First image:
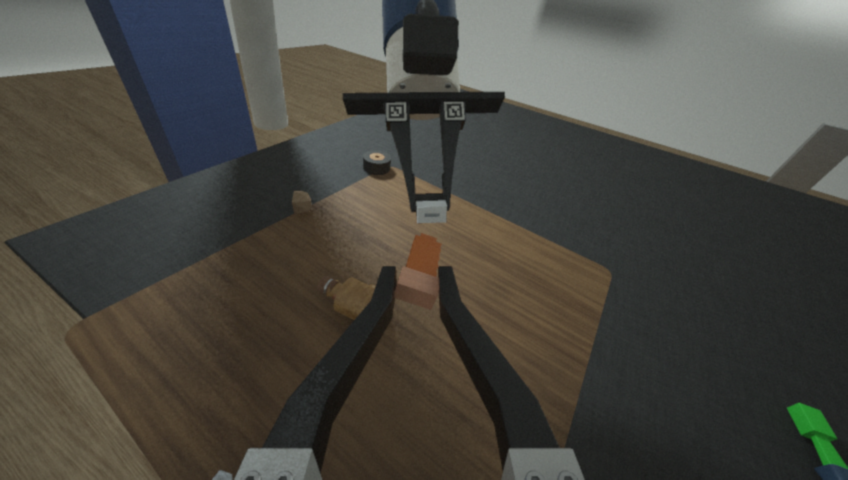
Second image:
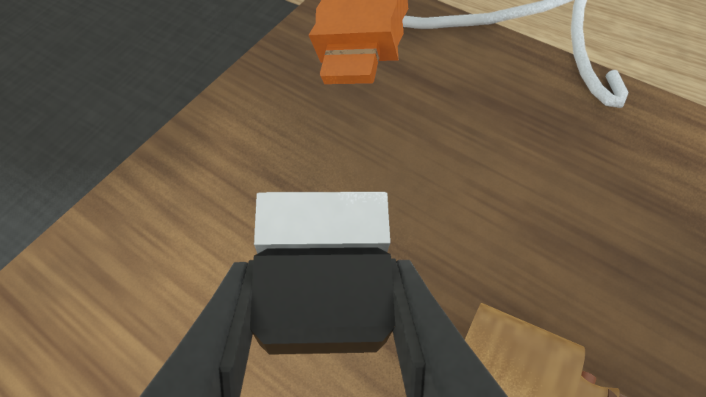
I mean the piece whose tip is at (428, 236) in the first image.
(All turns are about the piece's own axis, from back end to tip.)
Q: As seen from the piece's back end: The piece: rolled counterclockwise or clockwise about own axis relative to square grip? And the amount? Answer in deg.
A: clockwise, 18°
